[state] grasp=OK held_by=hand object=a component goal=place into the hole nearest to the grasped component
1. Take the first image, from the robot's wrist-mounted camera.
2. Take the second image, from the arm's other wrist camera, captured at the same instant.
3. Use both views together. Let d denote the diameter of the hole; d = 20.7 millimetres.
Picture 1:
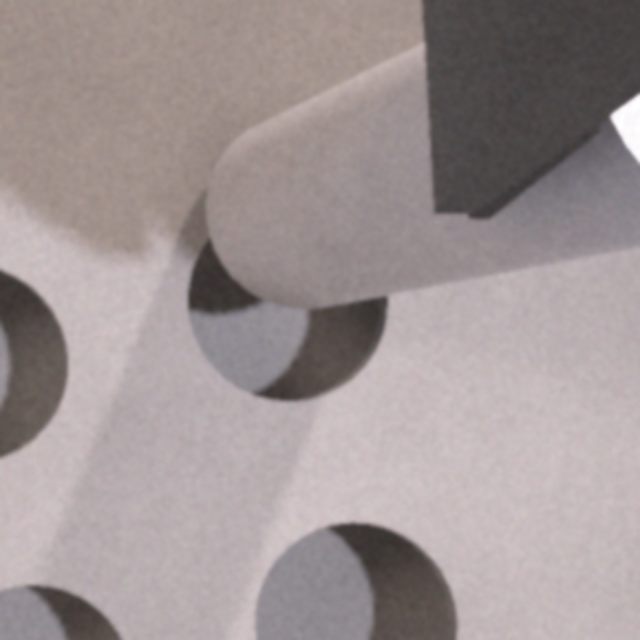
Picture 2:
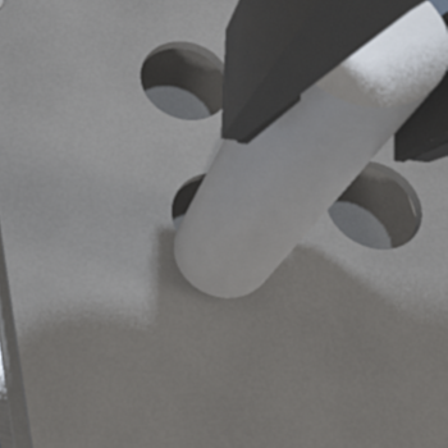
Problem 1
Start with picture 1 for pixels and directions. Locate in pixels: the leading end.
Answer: (301, 212)
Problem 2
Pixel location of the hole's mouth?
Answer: (287, 301)
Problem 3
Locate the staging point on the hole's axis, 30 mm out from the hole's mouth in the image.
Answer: (363, 295)
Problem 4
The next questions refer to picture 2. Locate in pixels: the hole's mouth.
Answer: (220, 216)
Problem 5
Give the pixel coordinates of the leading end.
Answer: (223, 250)
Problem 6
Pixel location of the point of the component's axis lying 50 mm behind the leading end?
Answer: (288, 154)
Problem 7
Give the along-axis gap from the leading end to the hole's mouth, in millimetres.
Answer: 3.5 mm
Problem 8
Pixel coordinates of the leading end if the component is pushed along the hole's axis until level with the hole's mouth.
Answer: (218, 256)
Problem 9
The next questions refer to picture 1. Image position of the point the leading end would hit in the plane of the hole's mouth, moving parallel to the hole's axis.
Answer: (293, 213)
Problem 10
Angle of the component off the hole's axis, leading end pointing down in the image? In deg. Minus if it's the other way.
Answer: 2.8
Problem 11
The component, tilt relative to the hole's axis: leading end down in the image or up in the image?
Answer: down
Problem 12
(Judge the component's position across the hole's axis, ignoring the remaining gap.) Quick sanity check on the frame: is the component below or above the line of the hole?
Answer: Above
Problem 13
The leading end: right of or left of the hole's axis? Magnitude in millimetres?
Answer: right, 0.8 mm
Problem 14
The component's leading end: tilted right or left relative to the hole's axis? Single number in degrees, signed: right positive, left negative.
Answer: -5.0
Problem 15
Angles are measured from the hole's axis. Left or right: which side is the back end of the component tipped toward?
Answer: Right
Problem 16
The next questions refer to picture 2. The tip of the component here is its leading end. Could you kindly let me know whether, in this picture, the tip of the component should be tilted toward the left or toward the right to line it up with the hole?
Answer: The tip should be tilted toward the left.
